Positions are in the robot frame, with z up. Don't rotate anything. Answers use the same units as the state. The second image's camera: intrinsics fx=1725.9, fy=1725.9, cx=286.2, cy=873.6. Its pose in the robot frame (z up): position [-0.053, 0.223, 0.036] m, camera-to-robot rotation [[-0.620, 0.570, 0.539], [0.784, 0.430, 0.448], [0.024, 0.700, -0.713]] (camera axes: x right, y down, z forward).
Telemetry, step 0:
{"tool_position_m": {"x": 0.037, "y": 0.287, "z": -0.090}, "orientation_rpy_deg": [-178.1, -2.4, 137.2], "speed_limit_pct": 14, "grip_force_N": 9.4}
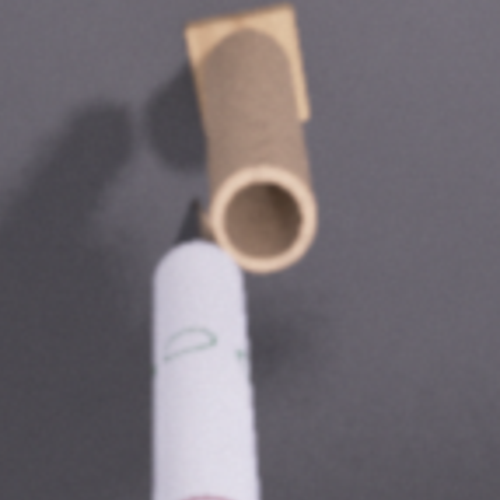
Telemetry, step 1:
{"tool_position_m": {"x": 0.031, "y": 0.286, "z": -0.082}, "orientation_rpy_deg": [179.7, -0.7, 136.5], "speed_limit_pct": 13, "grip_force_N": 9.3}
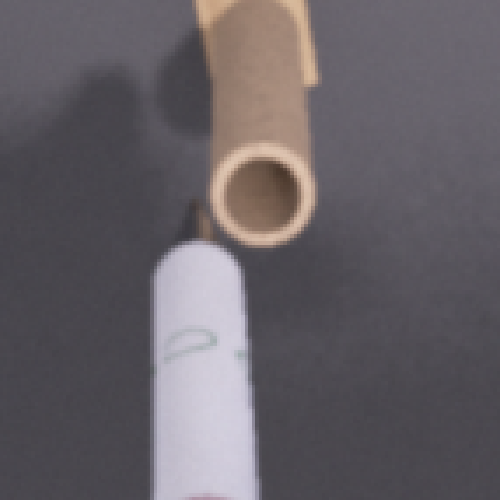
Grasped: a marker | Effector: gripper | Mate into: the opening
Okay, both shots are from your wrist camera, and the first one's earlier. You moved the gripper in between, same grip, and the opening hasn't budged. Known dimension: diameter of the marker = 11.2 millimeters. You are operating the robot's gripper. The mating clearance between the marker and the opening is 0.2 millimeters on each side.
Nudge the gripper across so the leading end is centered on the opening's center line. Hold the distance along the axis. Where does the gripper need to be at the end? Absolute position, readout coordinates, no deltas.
{"x": 0.027, "y": 0.295, "z": -0.082}
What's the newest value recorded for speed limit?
13%
